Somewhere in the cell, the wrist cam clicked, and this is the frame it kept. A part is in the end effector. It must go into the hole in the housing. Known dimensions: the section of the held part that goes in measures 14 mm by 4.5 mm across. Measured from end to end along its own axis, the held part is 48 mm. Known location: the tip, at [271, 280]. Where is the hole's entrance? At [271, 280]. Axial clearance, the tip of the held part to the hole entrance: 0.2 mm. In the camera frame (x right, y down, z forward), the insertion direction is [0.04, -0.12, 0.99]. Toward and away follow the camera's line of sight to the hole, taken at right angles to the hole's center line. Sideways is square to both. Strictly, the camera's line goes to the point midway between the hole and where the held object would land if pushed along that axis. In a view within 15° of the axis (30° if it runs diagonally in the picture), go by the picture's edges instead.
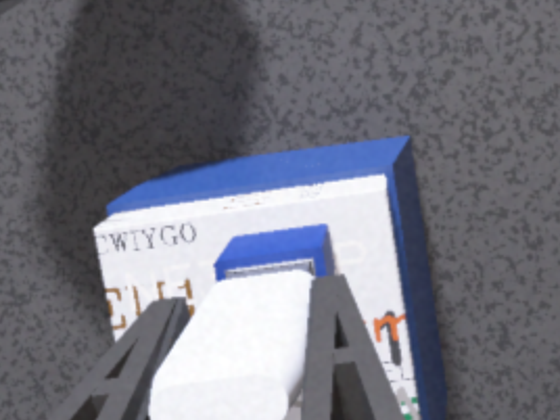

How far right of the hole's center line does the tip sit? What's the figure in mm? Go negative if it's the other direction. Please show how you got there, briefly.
Tip at [271, 280], hole at [271, 280]
Gap along the axis ≈ 0.2 mm
Pushed straight in, it lands at [271, 280]
Its miss has a component of 0.3 px left
Scale that way ≈ 5.87 px/mm
Offset = 0.3 / 5.87 = 0.1 mm
Answer: -0.1
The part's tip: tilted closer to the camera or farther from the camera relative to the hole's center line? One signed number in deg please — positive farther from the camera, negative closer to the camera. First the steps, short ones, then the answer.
If it were straight, the part would be seen about 18° from end-on
It's seen about 18° from end-on
Its rear end leans 18 - 18 = 0°
Answer: 0
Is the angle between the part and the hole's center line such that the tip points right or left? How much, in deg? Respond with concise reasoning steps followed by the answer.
Tip at [271, 280]
30 mm back along its center line: [243, 347]
If it were straight, that would be at [243, 347]
The difference has a component of 0.1 px left
At about 7.44 px/mm, that's 0.1 / 7.44 = 0.0 mm
Its rear end leans asin(0.0 / 30) = 0° that way
Answer: 0°
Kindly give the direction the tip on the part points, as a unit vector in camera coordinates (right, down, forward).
[0.04, -0.12, 0.99]
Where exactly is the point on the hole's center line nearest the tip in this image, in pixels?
[271, 281]
